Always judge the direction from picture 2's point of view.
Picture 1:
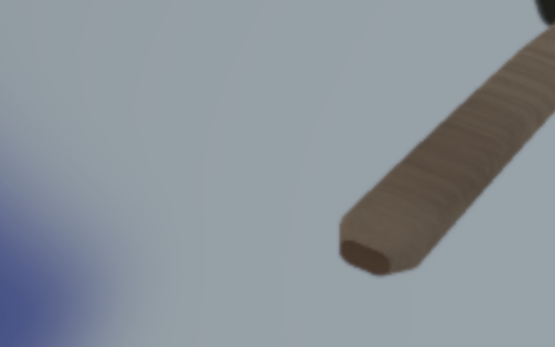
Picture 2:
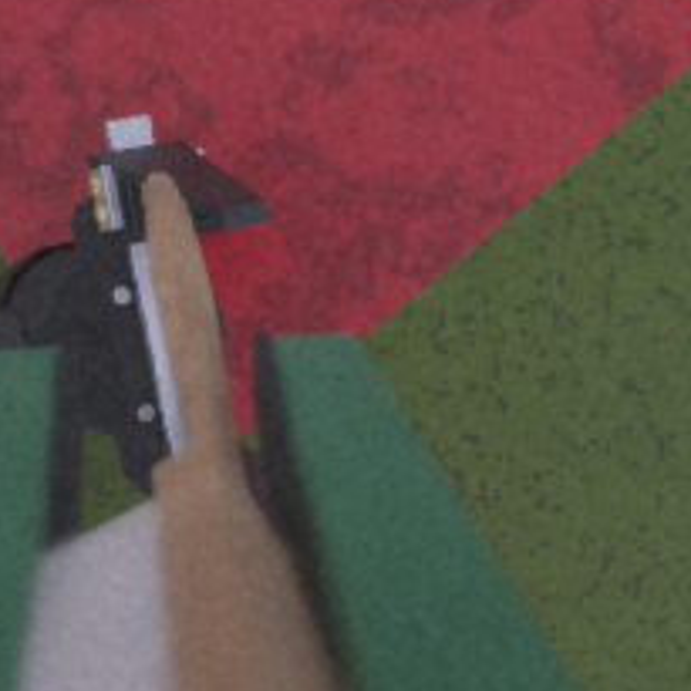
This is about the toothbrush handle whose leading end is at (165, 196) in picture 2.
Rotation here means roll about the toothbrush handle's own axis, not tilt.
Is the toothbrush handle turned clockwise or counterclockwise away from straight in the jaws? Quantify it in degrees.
27 degrees counterclockwise

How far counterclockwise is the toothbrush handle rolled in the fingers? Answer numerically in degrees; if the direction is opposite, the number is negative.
27
